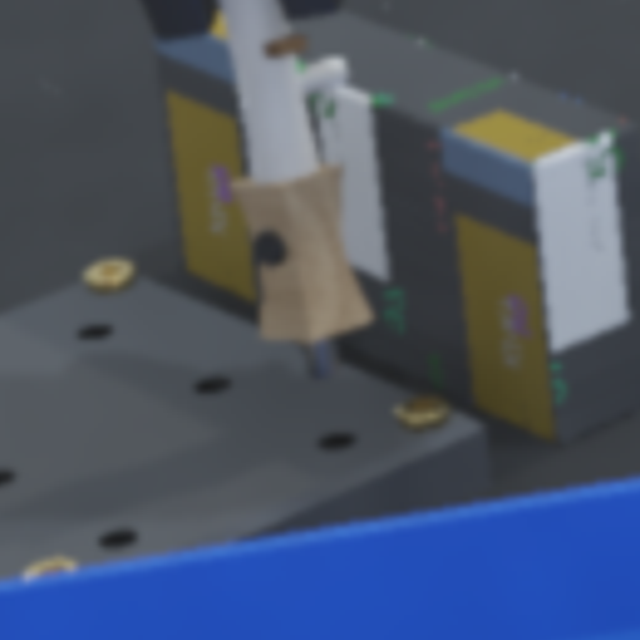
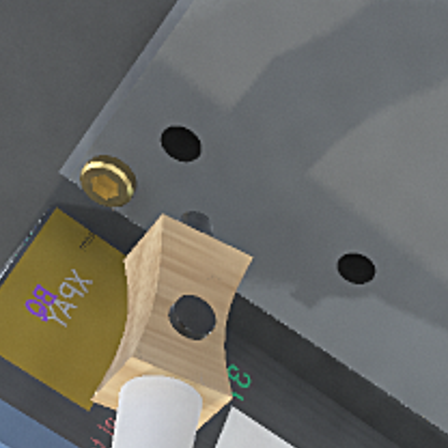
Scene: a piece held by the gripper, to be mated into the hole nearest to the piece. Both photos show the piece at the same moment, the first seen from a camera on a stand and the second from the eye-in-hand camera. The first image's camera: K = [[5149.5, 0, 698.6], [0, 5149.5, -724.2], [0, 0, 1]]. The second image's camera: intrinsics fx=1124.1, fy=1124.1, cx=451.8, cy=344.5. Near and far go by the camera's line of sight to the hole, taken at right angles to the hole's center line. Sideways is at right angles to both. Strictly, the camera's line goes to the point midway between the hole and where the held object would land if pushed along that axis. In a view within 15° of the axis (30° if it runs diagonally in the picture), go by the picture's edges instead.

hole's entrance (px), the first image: (337, 441)
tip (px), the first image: (325, 374)
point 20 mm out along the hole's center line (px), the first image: (321, 296)
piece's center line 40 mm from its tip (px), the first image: (266, 70)
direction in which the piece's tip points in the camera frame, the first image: [0.19, 0.98, 0.01]
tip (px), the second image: (195, 222)
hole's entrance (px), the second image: (181, 144)
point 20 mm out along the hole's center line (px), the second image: (122, 241)
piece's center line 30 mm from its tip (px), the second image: (156, 427)
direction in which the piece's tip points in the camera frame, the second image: [0.00, -0.79, 0.61]
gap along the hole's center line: 6 mm
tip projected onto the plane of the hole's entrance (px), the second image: (210, 194)
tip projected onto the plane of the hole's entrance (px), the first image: (330, 417)
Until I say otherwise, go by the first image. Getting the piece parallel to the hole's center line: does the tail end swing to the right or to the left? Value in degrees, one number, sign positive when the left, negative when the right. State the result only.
-5
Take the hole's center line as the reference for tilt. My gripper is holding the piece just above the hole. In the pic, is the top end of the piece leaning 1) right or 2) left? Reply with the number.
2
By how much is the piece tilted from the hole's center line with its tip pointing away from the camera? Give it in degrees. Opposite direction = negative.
-12
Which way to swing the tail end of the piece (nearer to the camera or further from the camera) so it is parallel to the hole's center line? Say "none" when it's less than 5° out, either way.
nearer
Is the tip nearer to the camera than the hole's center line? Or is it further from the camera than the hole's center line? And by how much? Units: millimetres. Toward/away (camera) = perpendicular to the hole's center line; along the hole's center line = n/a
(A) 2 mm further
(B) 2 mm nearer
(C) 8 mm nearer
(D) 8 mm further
D
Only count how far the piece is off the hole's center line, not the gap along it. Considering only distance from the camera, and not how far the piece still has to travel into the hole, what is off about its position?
It is too far from the camera
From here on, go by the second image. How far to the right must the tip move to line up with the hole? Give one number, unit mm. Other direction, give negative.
-6
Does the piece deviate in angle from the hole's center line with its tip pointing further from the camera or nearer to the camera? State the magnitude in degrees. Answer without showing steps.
nearer, 5°
